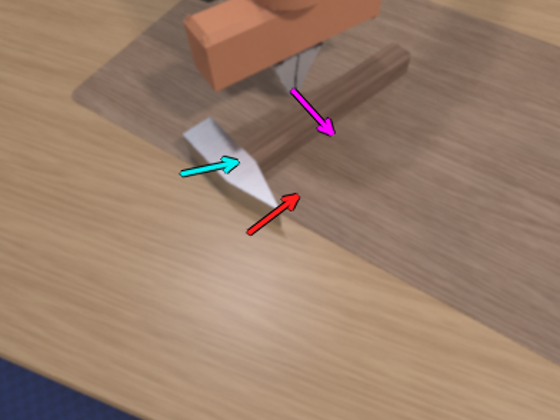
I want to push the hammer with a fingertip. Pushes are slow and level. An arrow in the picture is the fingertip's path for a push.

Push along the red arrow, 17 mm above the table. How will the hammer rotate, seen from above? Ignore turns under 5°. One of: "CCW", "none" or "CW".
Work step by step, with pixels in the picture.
The push goes from [249, 232] to [296, 196].
In the picture, it goes mostly right.
The center of mass is at [241, 159]. Projected to the push's height, it's at [240, 155].
The push's line passes below the center of mass.
Pushing right, below the center of mass, turns it counterclockwise.
Answer: CCW
